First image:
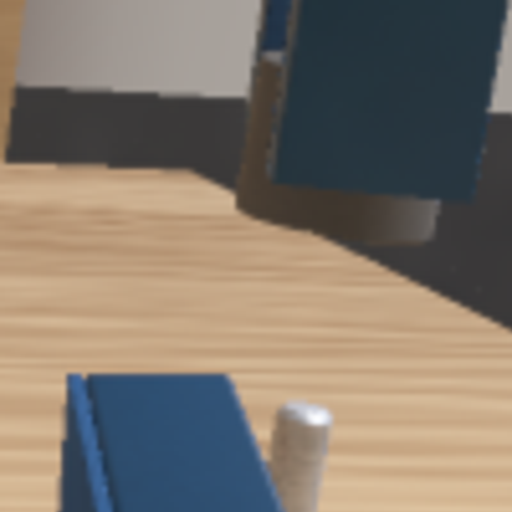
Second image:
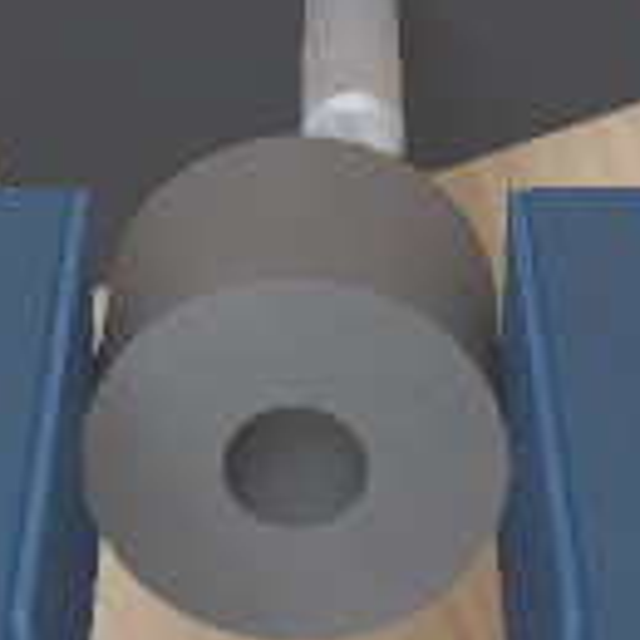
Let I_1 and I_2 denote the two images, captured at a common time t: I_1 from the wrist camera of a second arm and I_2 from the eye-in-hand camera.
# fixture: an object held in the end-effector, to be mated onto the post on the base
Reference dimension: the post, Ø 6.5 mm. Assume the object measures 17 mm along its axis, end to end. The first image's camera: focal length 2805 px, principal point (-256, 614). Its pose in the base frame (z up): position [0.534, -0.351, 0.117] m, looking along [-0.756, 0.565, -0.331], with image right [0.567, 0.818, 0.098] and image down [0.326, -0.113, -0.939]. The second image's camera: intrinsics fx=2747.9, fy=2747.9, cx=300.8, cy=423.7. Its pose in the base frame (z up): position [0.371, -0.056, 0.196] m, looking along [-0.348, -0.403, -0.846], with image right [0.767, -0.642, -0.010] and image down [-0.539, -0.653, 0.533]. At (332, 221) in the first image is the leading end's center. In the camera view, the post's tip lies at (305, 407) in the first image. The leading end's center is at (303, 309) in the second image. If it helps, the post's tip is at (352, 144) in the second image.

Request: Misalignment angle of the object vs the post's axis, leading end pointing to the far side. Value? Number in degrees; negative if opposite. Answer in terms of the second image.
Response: 1.2
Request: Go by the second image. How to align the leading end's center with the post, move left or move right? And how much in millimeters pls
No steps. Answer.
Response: 3.0 mm right
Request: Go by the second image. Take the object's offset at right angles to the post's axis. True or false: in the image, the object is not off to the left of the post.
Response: False
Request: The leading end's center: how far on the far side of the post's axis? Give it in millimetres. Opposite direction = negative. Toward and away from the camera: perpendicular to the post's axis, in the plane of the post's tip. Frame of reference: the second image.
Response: 0.1
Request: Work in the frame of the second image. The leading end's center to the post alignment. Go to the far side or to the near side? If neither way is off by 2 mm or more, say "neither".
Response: neither
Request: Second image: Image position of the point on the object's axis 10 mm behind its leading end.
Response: (298, 399)
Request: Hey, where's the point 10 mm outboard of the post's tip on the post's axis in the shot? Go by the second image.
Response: (353, 218)
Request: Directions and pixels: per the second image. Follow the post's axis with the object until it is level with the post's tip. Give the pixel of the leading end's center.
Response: (306, 145)
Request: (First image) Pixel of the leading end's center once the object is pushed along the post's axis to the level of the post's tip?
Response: (301, 401)
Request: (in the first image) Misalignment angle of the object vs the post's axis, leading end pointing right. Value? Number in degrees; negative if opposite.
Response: -1.1
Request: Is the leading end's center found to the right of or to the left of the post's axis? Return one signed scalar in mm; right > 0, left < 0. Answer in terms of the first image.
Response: -0.5
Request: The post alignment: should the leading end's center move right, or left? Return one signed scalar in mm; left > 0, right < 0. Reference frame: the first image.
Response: -0.5
